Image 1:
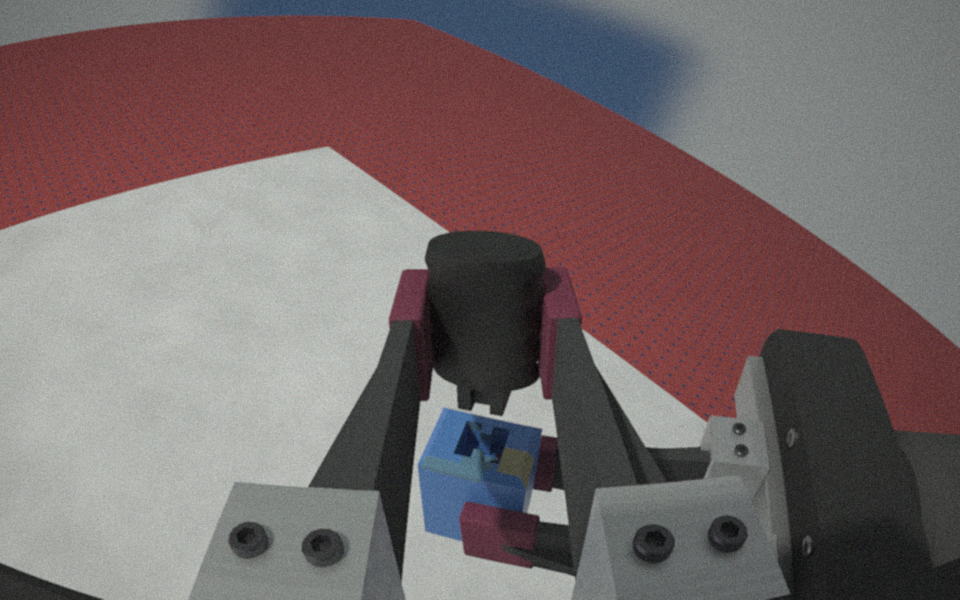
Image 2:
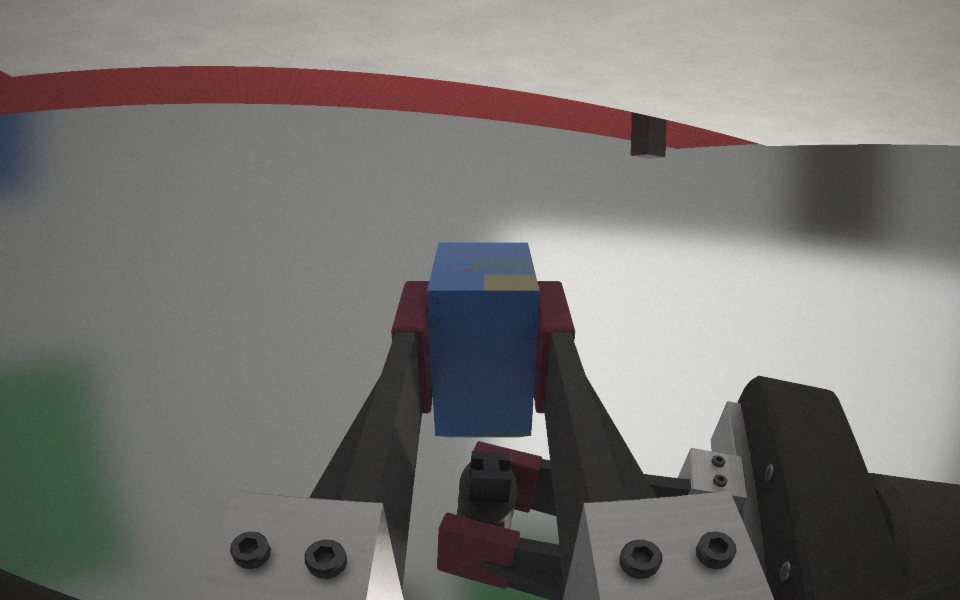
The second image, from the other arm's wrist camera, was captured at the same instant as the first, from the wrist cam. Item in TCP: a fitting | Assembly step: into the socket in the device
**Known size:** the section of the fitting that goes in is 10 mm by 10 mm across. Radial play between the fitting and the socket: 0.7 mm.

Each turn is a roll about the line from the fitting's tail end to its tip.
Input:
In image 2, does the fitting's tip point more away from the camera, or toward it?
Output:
Toward
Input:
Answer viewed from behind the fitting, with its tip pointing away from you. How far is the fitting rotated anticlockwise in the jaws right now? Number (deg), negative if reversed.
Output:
-15
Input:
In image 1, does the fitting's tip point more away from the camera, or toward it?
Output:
Away
